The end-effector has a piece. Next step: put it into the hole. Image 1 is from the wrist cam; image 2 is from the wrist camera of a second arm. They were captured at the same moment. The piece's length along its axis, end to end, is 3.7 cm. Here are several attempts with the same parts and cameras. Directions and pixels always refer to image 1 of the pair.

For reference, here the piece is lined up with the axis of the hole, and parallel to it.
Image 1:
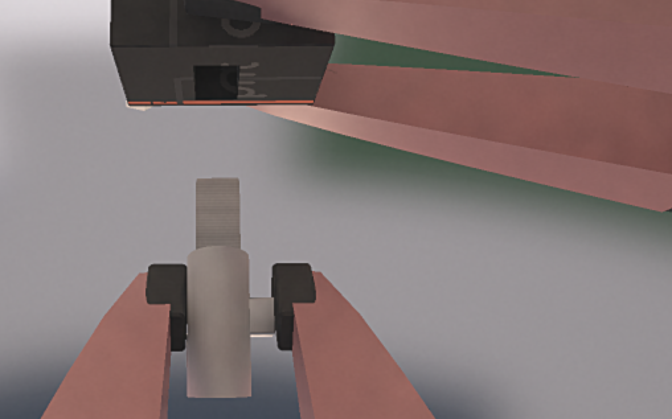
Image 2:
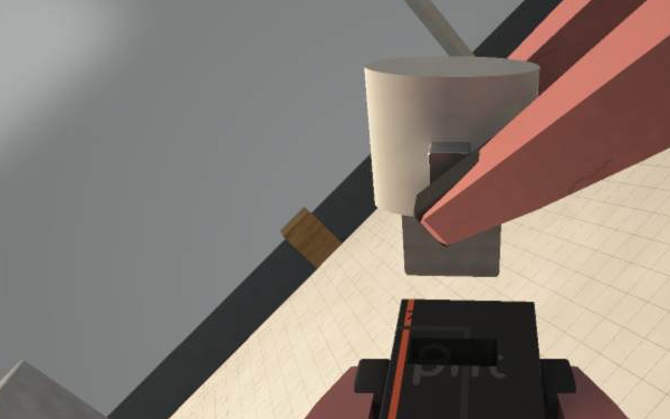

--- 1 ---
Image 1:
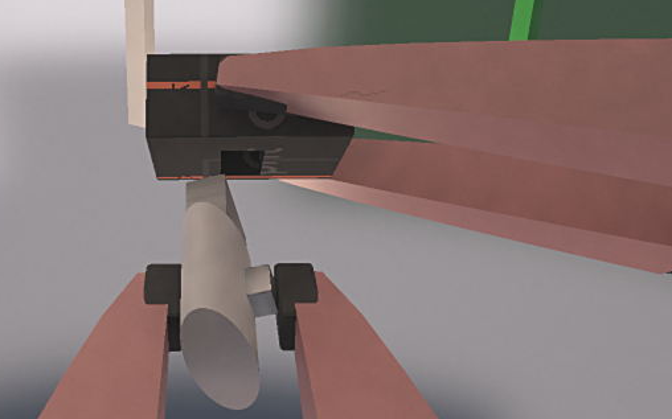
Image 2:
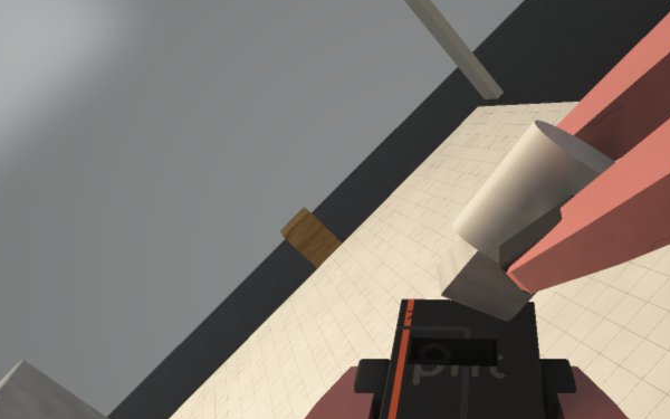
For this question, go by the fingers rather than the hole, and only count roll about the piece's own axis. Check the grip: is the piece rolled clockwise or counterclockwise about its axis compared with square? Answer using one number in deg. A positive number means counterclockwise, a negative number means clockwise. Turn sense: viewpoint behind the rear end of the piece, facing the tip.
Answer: +14.7
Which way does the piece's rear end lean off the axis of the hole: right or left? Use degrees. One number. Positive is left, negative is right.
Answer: -1.3
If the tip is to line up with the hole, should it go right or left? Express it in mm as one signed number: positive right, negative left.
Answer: +5.1
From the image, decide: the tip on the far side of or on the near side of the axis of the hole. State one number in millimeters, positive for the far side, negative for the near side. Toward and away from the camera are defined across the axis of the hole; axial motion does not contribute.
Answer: -3.6
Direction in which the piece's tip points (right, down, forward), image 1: [-0.02, -0.63, 0.77]

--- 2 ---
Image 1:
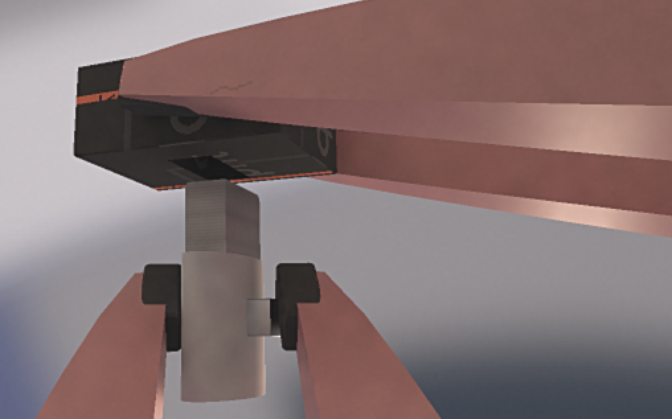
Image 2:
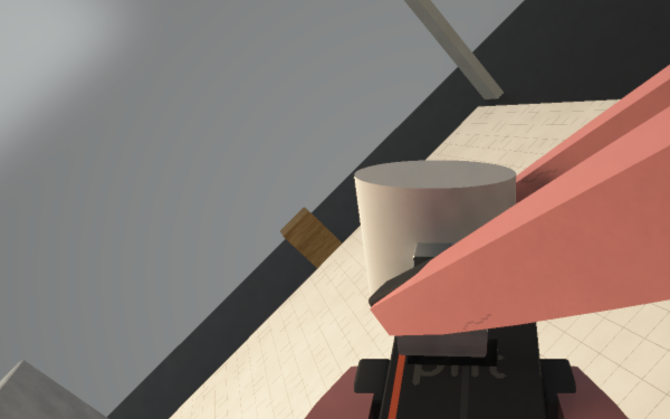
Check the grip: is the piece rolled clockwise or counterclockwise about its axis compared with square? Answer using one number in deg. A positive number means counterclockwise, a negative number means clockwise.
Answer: +23.2
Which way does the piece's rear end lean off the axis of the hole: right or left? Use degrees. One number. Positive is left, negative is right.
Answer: -0.8
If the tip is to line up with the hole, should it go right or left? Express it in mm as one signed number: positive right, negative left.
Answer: -2.4
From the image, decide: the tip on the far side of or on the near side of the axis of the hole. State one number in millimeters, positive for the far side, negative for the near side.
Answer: +0.8
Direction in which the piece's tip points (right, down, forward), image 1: [0.00, -0.98, 0.21]

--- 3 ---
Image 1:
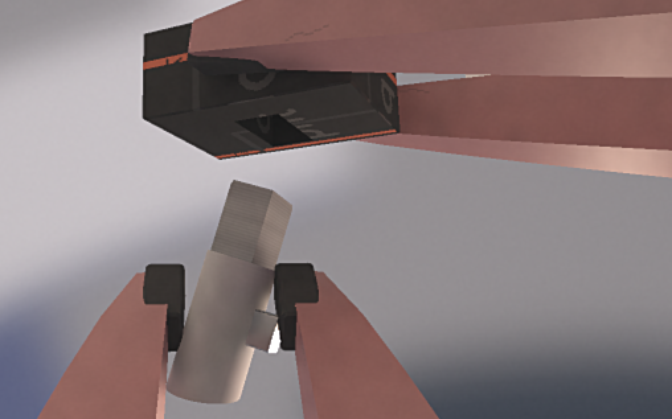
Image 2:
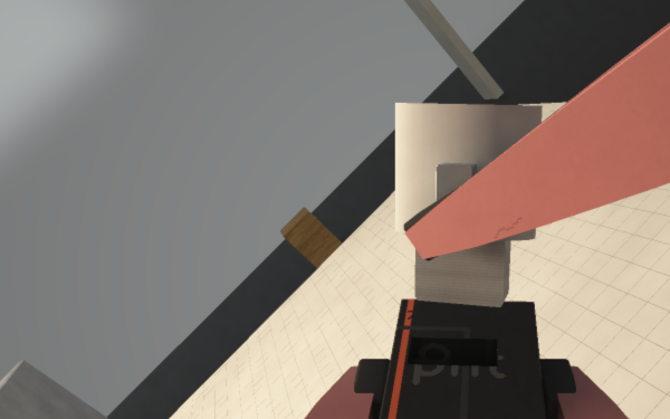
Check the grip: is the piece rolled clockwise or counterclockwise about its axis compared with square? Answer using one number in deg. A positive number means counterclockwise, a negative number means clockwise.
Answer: +18.0
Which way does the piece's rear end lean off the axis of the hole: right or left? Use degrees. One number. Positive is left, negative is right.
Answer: +18.1
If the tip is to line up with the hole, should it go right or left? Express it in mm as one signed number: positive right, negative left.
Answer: +2.4
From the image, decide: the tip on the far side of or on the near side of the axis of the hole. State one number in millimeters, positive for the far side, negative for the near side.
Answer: -0.9
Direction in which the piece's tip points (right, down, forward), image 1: [0.29, -0.95, 0.11]

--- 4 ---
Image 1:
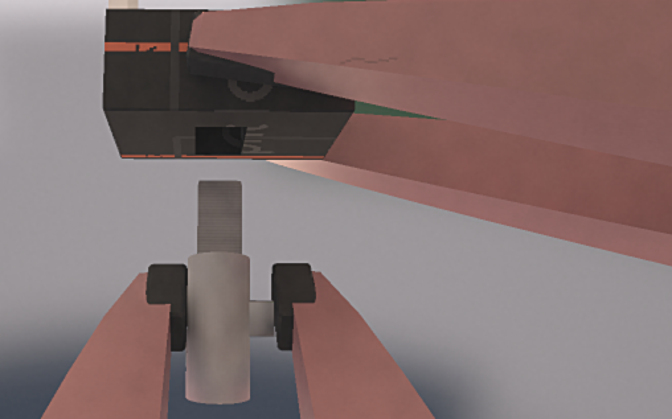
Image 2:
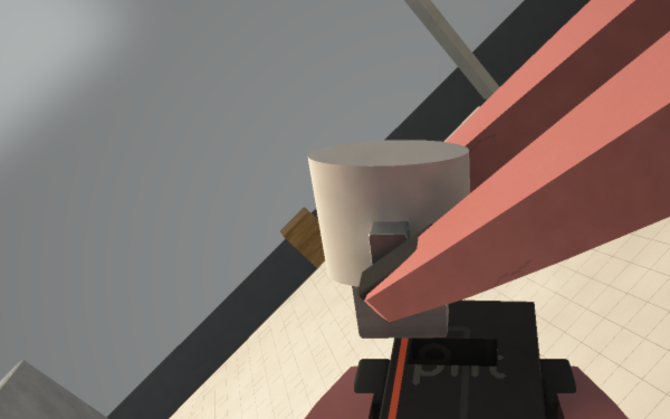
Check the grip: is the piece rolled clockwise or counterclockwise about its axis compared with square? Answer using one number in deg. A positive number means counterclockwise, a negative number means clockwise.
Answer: -0.4
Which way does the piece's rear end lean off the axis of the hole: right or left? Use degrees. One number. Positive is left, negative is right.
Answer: +0.5
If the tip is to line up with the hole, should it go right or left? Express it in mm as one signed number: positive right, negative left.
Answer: 0.0
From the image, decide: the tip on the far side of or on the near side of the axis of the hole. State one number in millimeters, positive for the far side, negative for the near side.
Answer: +9.5
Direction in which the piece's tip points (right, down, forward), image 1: [0.01, -0.98, 0.20]
